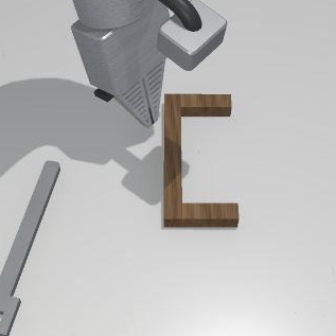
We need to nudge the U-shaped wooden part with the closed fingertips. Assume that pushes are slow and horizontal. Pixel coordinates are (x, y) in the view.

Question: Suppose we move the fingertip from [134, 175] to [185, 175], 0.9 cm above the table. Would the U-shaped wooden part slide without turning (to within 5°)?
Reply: No.

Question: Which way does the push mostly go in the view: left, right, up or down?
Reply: right
